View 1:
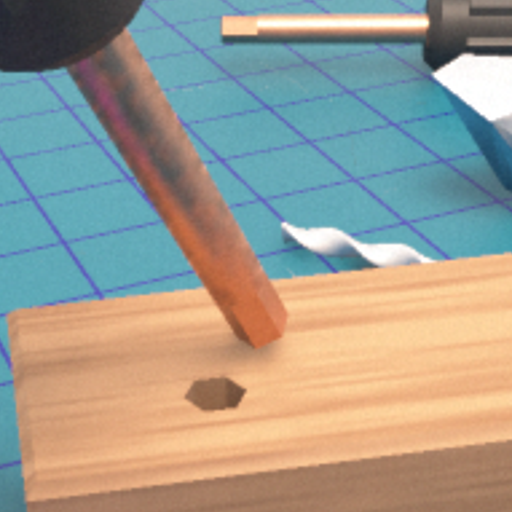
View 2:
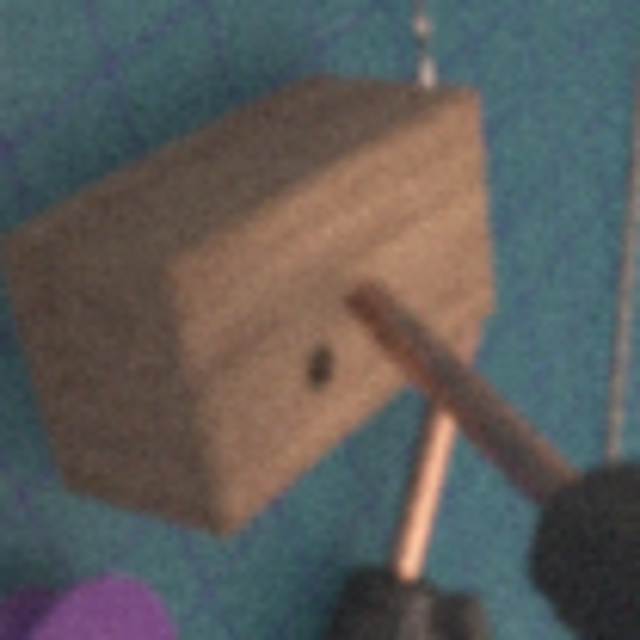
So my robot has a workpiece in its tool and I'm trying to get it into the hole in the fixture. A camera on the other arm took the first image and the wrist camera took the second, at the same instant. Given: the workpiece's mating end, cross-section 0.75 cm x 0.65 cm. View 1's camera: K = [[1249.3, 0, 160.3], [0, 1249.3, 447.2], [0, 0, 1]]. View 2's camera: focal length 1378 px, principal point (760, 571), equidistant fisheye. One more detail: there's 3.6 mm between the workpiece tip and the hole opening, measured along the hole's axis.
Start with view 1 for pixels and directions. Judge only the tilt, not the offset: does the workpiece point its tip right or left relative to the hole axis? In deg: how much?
Right, 21 deg
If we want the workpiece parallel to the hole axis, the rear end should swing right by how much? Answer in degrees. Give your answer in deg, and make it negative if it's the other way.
21
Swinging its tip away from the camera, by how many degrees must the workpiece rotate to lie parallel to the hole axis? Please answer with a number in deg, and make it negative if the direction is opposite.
-19
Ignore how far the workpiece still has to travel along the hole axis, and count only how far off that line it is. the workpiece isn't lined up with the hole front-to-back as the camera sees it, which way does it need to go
forward, toward the camera
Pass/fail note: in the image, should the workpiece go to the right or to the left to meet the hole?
To the left
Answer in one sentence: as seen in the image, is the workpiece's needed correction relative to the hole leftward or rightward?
Its needed correction is leftward.
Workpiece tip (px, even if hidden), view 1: (264, 327)
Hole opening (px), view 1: (215, 393)
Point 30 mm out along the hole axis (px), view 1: (211, 179)
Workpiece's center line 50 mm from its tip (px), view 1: (95, 47)
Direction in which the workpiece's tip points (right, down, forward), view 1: [0.41, 0.51, 0.76]
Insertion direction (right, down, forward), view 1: [0.04, 0.79, 0.61]
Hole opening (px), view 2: (320, 368)
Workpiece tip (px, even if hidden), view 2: (363, 296)
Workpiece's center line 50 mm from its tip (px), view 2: (558, 492)
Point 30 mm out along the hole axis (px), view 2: (489, 403)
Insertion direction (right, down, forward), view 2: [-0.93, -0.23, 0.28]
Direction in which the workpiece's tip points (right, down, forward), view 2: [-0.67, -0.62, 0.41]
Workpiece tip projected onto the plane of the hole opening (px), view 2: (344, 293)
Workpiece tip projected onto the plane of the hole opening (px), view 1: (263, 350)
